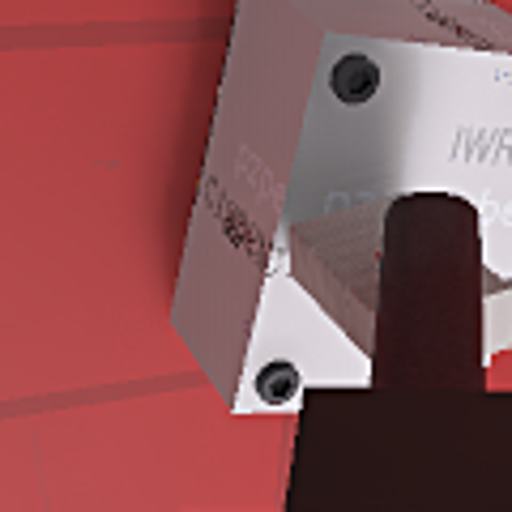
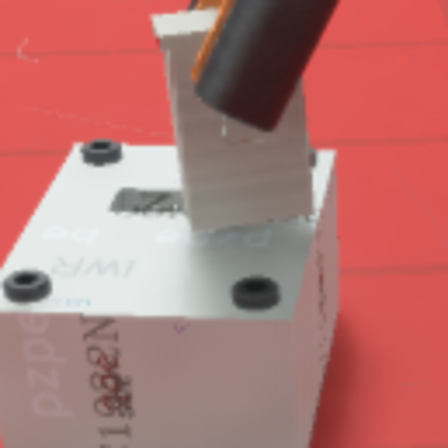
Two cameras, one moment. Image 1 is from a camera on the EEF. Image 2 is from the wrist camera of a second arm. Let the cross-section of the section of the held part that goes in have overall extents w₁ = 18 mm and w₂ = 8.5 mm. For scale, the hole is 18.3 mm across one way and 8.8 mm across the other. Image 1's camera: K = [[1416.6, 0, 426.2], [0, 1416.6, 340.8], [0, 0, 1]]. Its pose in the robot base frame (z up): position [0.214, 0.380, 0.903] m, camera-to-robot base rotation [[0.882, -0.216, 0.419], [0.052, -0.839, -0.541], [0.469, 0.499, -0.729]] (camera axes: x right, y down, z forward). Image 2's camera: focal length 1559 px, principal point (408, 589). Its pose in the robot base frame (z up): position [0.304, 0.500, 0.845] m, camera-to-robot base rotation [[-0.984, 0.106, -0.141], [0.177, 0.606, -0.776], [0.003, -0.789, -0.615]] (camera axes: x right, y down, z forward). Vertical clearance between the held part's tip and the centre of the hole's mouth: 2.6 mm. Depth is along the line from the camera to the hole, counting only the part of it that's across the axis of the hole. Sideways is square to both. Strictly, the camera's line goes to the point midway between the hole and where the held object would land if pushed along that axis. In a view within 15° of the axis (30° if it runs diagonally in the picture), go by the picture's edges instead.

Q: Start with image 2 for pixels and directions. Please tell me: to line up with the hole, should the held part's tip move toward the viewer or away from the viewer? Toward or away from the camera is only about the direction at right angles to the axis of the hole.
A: Away
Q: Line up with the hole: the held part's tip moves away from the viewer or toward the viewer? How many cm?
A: 1.2 cm away
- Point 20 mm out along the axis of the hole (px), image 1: (471, 354)
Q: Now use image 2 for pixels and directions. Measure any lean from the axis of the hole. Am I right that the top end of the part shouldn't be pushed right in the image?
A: No
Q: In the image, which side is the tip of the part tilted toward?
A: Right
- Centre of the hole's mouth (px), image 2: (172, 201)
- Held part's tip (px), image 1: (347, 234)
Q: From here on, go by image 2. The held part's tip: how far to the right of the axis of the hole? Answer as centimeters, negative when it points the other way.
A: 1.1
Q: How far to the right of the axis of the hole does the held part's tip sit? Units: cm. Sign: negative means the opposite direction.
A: 1.1
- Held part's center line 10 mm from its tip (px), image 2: (242, 146)
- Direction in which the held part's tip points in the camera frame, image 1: [-0.51, -0.51, 0.69]
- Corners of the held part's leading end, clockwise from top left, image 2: (184, 211), (305, 193), (316, 216), (192, 234)
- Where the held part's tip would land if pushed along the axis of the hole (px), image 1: (339, 225)
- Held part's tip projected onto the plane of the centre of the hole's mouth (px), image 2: (251, 230)
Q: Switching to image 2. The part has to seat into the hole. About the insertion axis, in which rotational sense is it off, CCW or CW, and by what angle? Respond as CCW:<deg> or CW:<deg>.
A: CCW:18
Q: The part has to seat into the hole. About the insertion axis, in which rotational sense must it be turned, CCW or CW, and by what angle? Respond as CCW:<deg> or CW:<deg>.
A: CW:18
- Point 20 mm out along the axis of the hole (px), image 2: (160, 70)
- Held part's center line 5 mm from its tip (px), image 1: (364, 251)
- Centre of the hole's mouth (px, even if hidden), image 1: (403, 285)
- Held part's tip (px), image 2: (250, 213)
